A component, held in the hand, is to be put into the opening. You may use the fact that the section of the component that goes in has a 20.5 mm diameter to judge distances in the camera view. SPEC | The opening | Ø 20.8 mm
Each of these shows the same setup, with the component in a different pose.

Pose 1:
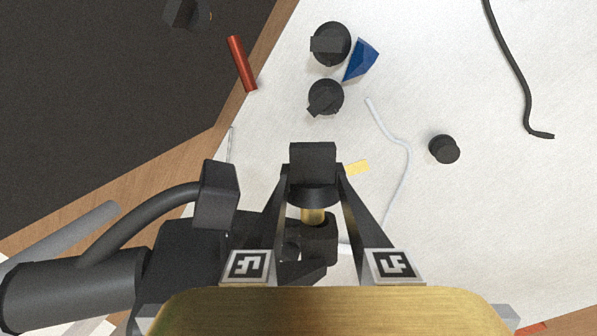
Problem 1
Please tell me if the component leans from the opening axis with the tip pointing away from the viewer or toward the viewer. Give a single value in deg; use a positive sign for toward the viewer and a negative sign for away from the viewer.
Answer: 0
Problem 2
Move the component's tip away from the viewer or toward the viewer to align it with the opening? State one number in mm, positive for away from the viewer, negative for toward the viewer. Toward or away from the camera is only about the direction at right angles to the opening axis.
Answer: -2.5
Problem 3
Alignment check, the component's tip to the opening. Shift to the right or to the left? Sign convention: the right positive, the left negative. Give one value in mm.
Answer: 4.3
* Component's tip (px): [312, 218]

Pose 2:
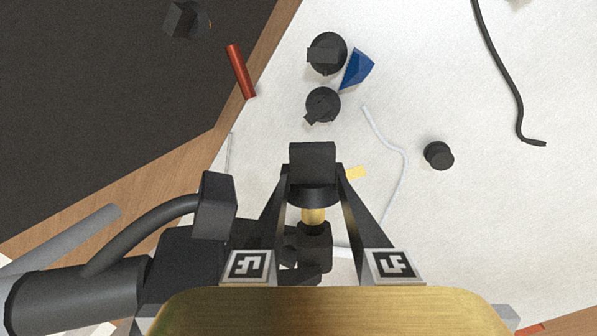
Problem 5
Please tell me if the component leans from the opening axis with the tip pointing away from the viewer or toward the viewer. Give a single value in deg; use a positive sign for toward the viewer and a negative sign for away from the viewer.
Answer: 0
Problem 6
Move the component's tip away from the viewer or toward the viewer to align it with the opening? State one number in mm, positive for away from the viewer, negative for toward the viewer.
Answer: 0.0
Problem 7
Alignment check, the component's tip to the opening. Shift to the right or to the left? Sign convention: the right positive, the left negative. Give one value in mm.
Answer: 0.0
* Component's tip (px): [312, 218]

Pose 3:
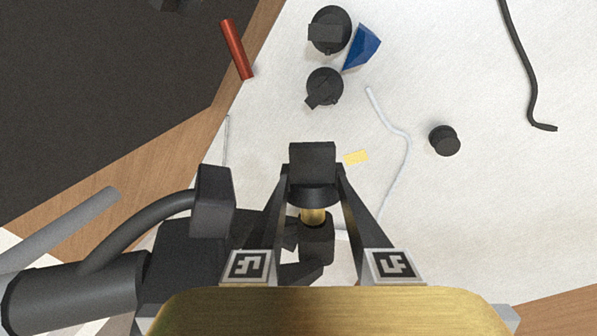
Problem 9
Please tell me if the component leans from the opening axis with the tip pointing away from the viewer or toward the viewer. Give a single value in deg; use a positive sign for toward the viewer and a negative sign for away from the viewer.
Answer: 5
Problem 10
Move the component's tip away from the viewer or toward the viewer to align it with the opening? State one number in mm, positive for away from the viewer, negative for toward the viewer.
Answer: -1.6
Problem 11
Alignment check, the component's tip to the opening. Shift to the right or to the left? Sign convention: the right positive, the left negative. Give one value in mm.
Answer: 1.4
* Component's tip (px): [312, 218]

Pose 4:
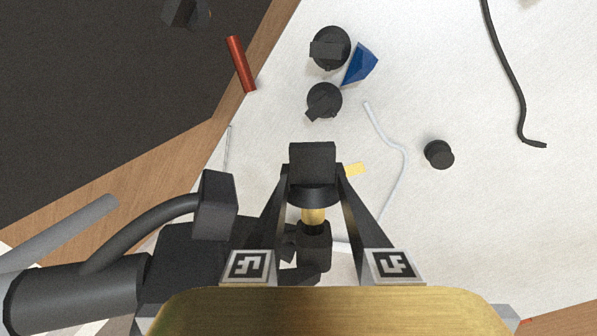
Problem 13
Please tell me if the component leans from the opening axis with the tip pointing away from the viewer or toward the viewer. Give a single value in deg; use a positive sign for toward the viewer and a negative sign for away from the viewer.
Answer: 2
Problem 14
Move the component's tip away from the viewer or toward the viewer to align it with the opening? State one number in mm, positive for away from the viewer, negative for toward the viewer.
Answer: 0.0
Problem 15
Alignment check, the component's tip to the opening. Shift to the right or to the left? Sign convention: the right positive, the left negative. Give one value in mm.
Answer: 0.0
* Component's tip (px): [312, 218]

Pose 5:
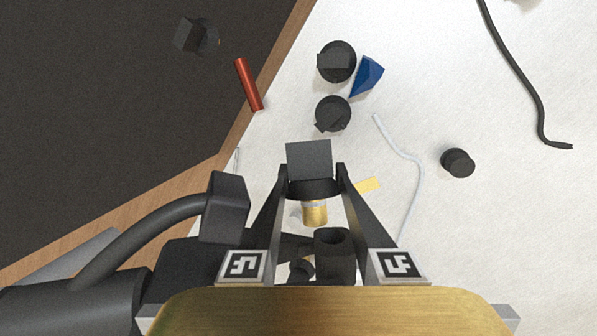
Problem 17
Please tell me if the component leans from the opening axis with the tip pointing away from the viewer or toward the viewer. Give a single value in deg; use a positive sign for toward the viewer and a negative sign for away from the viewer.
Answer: 10
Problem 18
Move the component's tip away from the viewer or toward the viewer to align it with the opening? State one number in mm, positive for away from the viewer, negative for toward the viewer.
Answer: -7.5
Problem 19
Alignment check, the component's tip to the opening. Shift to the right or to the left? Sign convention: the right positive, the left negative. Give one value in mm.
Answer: 12.8
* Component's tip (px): [315, 222]

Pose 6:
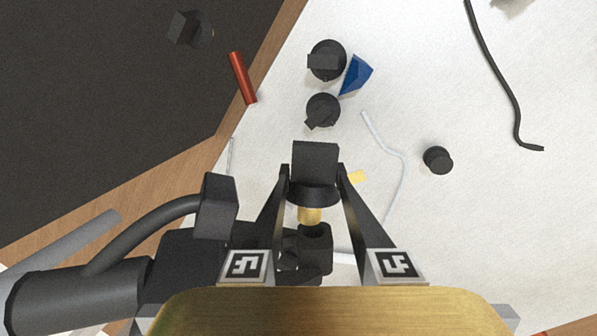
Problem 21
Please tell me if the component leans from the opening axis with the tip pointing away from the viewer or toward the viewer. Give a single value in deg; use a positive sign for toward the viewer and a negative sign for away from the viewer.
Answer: 0
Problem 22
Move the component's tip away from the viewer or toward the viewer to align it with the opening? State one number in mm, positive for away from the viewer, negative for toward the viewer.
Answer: 1.9
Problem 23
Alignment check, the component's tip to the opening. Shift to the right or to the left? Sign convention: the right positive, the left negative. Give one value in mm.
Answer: 4.0
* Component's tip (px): [308, 219]

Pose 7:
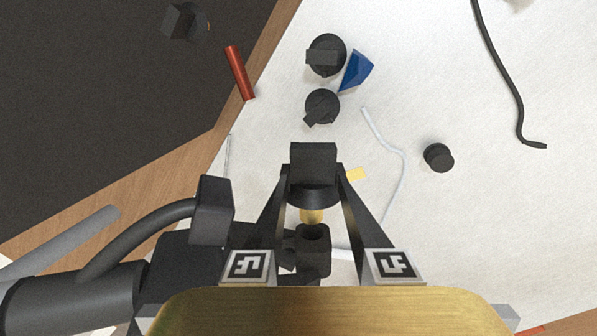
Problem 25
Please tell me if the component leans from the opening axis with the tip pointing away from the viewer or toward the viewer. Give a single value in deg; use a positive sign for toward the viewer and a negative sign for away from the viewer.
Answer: -2
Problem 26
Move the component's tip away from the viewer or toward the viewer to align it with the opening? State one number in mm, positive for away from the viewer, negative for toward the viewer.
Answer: -4.7
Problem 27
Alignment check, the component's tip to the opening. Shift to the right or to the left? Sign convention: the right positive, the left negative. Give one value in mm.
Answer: 0.4
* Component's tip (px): [311, 217]

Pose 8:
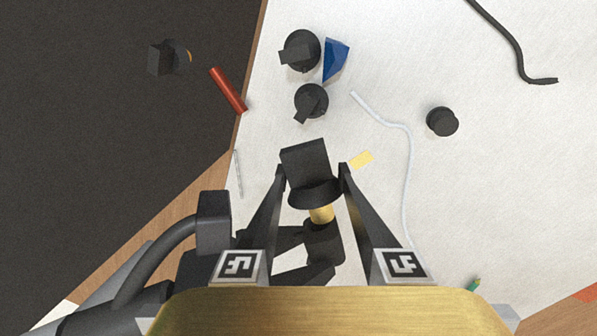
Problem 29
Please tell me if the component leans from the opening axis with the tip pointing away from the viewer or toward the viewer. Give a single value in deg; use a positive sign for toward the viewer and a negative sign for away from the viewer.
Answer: 0
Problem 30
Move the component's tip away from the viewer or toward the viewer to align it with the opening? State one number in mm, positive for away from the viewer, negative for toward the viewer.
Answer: 3.0
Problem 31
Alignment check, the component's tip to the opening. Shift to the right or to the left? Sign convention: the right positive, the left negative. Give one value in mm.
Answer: -5.5
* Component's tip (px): [323, 217]
